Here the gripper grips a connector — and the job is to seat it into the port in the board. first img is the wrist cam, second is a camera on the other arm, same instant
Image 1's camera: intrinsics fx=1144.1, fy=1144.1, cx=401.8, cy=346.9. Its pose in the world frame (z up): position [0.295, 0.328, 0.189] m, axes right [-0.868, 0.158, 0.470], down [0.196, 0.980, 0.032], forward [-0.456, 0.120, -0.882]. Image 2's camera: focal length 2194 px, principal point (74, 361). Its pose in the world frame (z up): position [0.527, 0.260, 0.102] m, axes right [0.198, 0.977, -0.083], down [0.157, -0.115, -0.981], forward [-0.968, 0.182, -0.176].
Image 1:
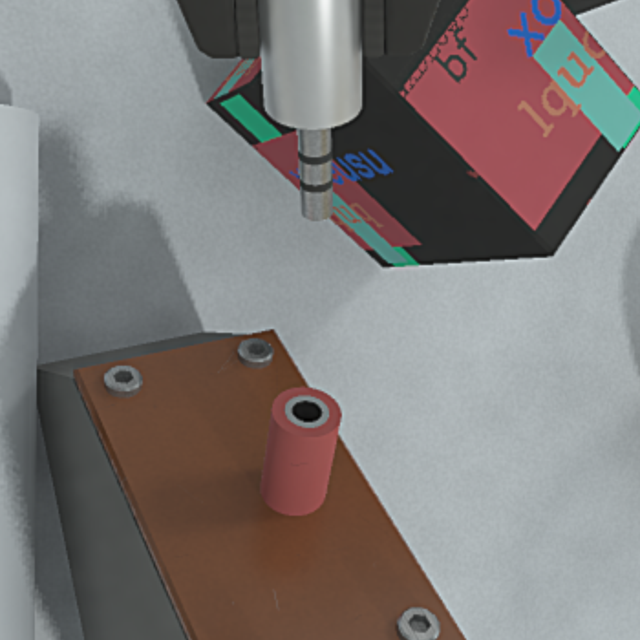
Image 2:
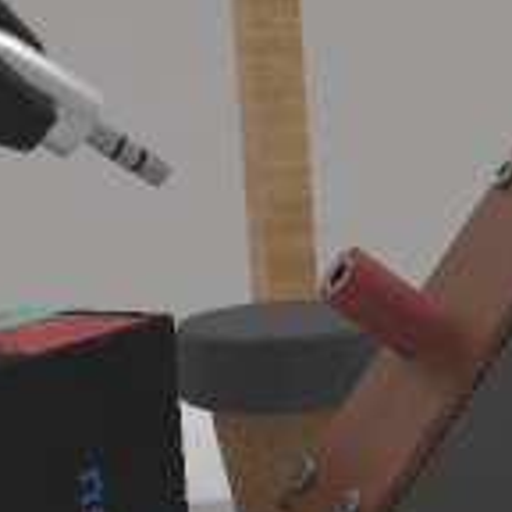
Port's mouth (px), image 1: (306, 411)
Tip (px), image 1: (317, 215)
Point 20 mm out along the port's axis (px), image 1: (328, 288)
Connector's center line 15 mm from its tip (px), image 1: (313, 94)
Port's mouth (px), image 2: (339, 273)
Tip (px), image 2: (164, 176)
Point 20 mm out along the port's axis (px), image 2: (223, 192)
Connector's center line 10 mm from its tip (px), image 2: (104, 139)
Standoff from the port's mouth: 28 mm
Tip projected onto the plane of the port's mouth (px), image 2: (329, 293)
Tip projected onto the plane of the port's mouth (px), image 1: (288, 397)

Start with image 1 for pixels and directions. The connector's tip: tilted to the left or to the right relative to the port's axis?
Right

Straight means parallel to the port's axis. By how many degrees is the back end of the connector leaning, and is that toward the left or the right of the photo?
9°, toward the left.

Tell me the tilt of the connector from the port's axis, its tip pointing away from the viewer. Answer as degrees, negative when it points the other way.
1

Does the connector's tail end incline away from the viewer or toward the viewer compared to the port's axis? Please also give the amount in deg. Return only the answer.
1° toward

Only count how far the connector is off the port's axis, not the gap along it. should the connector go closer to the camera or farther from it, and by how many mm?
closer to the camera, 2 mm

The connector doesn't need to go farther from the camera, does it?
No, it doesn't.

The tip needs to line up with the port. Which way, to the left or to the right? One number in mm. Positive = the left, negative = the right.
-3

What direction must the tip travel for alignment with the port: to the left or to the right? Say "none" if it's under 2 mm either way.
Right

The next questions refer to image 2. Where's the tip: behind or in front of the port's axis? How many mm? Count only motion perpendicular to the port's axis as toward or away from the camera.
1 mm in front

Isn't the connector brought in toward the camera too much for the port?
Yes
